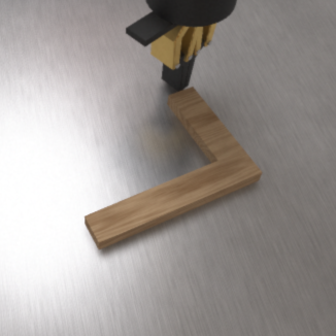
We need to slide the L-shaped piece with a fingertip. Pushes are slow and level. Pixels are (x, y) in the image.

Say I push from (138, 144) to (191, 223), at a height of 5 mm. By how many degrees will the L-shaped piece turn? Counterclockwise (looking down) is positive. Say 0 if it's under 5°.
24
